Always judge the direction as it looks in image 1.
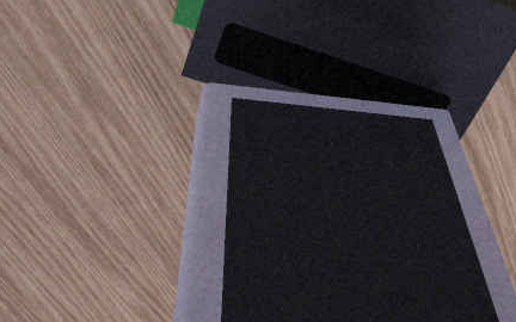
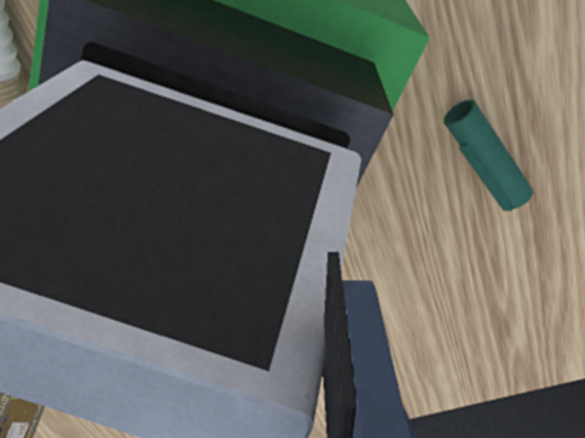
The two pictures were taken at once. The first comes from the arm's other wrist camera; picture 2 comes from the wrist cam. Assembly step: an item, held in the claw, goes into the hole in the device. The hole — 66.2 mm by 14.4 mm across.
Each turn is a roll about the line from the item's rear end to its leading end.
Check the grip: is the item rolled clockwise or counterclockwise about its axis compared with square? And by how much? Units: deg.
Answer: clockwise, 16°
